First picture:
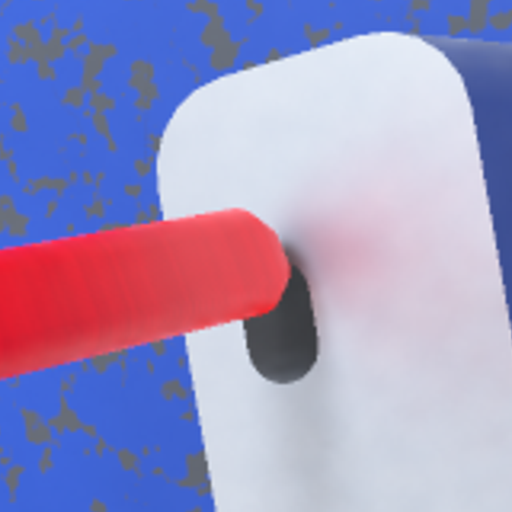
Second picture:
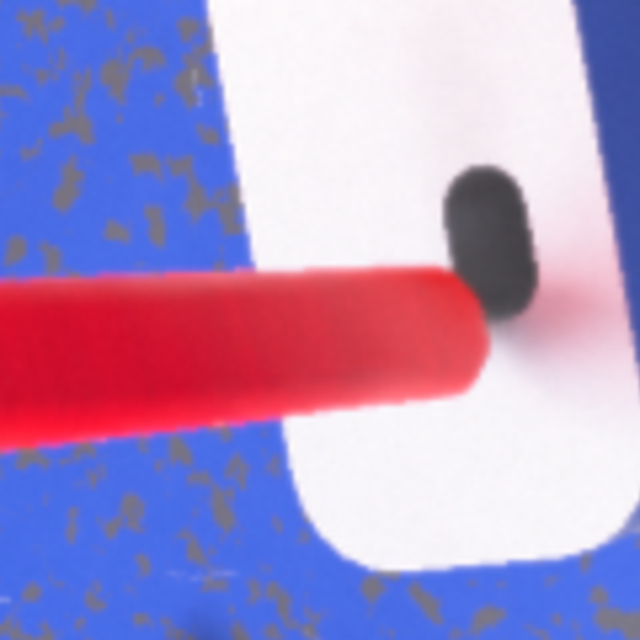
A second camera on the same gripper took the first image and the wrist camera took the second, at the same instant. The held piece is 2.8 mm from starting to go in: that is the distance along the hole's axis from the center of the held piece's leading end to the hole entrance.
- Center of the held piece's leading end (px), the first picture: [268, 257]
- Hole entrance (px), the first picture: [278, 321]
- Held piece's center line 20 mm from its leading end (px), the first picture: [148, 282]
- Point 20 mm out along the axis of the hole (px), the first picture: [170, 336]
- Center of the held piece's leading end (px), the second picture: [465, 328]
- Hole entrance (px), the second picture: [489, 243]
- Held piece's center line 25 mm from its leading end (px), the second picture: [280, 343]
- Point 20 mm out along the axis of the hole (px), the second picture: [335, 267]
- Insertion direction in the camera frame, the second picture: [0.70, -0.13, 0.70]
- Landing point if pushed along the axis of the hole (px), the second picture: [485, 325]
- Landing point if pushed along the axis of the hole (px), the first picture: [282, 256]
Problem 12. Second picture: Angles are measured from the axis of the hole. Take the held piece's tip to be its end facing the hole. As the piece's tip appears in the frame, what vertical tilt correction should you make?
Tip tilted up
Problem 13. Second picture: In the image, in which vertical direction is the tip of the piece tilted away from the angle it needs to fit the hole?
Down
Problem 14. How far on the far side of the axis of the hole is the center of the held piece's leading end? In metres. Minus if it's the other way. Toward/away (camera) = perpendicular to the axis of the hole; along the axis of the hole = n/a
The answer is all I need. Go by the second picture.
0.0016
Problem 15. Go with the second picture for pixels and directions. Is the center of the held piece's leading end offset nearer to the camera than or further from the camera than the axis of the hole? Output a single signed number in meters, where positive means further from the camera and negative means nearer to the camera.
0.0016
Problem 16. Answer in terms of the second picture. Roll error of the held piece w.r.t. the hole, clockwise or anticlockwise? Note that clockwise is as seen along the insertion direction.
Anticlockwise
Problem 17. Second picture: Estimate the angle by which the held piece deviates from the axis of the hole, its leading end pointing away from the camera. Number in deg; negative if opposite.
3
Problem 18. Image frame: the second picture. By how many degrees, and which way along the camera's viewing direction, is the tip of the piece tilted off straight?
3° away from the camera
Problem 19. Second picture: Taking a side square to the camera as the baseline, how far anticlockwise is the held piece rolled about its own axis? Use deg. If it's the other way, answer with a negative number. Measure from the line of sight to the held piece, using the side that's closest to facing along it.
15
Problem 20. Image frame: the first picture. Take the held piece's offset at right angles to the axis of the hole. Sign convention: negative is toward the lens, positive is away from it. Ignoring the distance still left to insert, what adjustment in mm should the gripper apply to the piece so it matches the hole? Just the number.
1.0
